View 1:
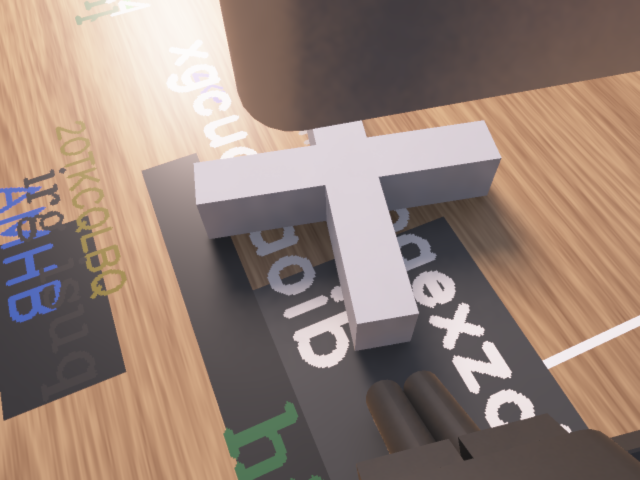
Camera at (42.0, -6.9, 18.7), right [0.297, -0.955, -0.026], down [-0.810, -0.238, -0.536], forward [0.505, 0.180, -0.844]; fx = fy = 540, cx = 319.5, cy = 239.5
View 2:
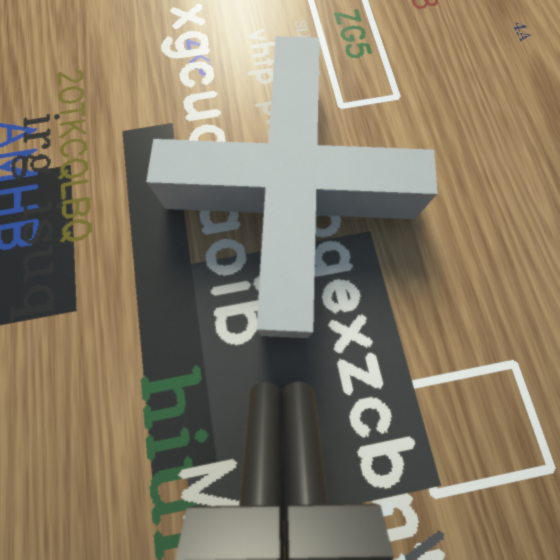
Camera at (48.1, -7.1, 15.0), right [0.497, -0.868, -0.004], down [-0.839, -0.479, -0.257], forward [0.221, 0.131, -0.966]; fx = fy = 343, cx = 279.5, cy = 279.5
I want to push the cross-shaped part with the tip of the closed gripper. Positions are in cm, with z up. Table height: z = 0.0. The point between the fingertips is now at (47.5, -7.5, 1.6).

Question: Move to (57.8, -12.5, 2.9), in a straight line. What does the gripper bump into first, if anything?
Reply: Nothing

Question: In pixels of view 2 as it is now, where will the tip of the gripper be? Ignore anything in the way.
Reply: (530, 216)

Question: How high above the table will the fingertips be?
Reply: 2.9 cm

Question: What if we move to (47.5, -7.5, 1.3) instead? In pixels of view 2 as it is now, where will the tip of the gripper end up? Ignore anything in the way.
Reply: (281, 390)

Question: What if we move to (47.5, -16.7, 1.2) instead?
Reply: (513, 529)
